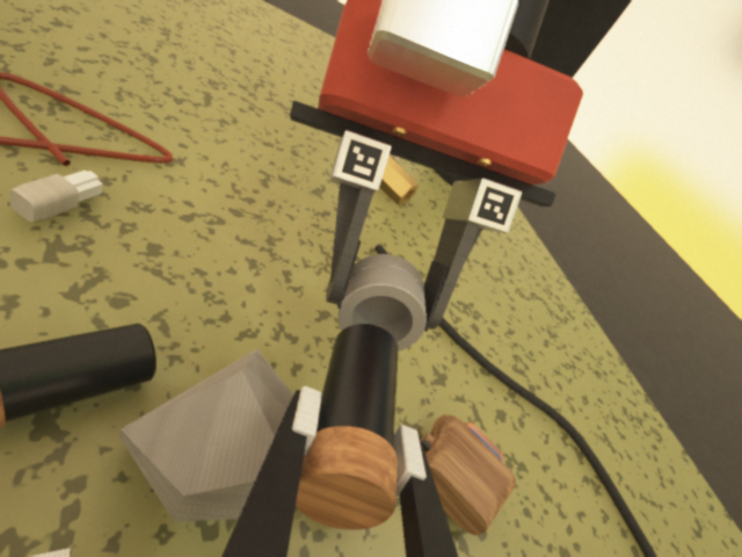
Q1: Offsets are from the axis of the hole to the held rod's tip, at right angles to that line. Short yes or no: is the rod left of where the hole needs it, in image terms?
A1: Yes
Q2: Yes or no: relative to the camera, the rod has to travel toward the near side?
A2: Yes
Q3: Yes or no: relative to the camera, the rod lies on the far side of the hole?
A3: Yes
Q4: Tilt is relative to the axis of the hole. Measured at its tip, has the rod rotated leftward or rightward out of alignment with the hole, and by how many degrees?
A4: Rightward, 1.7°
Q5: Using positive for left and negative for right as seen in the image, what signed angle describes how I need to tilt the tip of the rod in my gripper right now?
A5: 1.7°
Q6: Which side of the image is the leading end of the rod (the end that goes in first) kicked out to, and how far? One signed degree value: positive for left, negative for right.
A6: -1.7°
